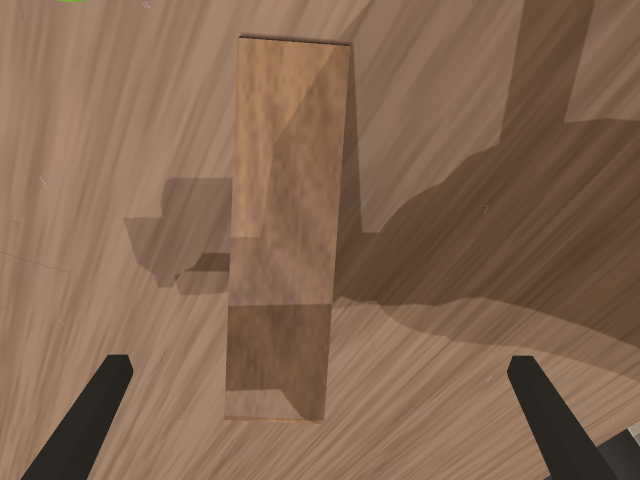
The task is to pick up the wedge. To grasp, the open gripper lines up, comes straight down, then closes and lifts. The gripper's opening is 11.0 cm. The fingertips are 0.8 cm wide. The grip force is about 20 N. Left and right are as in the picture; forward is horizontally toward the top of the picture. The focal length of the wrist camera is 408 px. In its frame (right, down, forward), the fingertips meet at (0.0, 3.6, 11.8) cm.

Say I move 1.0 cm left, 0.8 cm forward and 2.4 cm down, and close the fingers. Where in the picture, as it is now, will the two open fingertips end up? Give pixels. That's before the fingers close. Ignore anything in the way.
(121, 287) and (455, 288)

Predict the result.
It's held firmly, and lifts cleanly.
